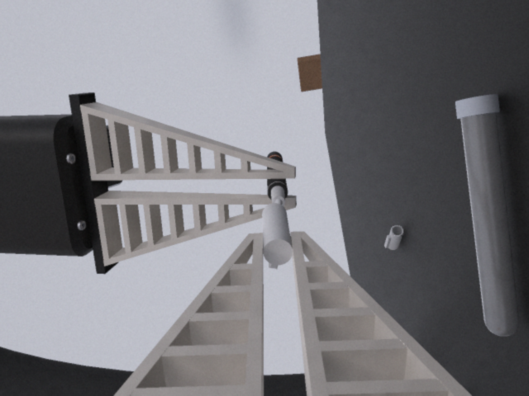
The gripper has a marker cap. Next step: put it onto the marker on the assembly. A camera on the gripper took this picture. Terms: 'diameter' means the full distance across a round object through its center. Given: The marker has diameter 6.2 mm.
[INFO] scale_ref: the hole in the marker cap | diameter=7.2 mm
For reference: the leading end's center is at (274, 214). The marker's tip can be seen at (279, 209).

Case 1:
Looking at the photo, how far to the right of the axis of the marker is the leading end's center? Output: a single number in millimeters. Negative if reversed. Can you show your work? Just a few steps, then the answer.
Leading end at (274, 214), marker at (279, 209)
Gap along the axis ≈ 5.6 mm
Pushed straight on, it lands at (274, 209)
Its miss has a component of 5.1 px to the left
Scale that way ≈ 2.48 px/mm
Offset = 5.1 / 2.48 = 2.1 mm
=> -2.1

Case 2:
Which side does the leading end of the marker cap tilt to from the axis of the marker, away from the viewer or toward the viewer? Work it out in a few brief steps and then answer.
If it were straight, the marker cap would be seen about 18° from end-on
It's seen about 23° from end-on
Its rear end leans 23 - 18 = 5° away from the viewer, so its leading end points toward the viewer
=> toward

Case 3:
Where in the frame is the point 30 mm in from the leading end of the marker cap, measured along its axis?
(277, 249)

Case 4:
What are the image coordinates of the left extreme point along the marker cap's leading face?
(262, 214)

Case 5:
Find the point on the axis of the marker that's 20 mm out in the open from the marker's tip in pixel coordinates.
(280, 226)

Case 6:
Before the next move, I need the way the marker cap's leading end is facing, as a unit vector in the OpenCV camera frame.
[-0.02, -0.36, 0.93]
